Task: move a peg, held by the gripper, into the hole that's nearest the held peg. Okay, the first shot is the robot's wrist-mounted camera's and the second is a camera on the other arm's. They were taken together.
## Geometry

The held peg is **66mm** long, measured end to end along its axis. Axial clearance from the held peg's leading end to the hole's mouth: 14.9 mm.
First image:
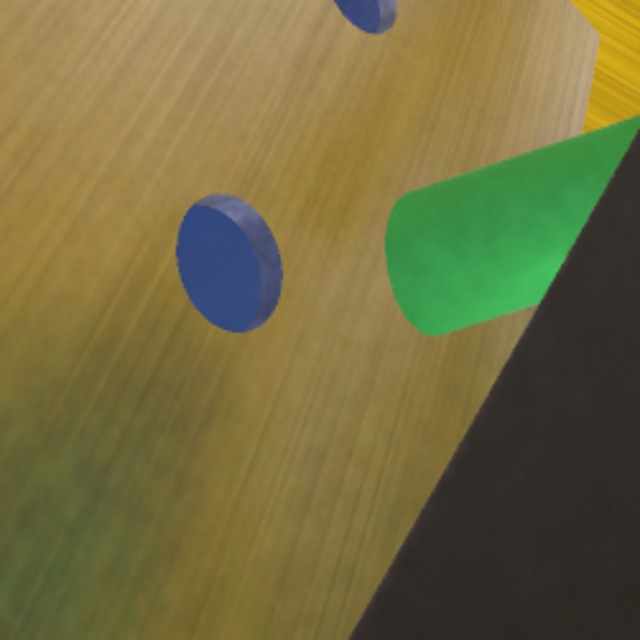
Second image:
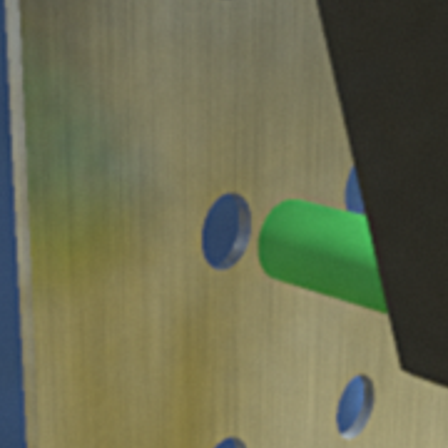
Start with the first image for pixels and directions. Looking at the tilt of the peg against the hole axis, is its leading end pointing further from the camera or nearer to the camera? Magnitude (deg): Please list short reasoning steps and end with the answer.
Leading end at [425, 262]
10 mm back along its center line: [545, 223]
If it were straight, that would be at [535, 208]
The difference has a component of 5.1 px further from the camera
At about 7.16 px/mm, that's 5.1 / 7.16 = 0.7 mm
Its back end leans asin(0.7 / 10) = 4° that way, so its leading end points nearer to the camera
=> 4 deg nearer
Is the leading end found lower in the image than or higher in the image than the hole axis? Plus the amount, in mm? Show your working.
Leading end at [425, 262], hole at [231, 261]
Gap along the axis ≈ 14.9 mm
Pushed straight in, it lands at [269, 338]
Its miss has a component of 85.8 px toward the bottom of the picture
Scale that way ≈ 13.22 px/mm
Offset = 85.8 / 13.22 = 6.5 mm
=> 6.5 mm lower
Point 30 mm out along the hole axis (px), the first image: [551, 100]
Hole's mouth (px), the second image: [227, 231]
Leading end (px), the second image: [287, 240]
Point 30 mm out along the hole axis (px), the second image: [414, 274]
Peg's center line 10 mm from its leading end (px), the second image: [345, 256]
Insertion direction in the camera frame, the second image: [-0.75, -0.24, 0.62]
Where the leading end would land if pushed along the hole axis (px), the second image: [198, 220]
